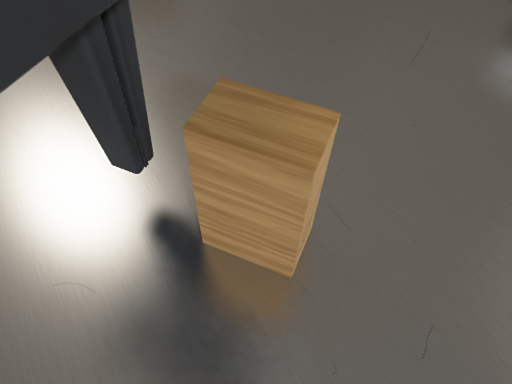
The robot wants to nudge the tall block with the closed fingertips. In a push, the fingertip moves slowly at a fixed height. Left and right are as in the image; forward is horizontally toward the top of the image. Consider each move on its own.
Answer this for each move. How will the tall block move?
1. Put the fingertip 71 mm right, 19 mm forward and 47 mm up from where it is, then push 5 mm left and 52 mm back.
It starts to tip over.
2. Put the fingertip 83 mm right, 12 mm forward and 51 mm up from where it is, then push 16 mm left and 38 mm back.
It starts to tip over.
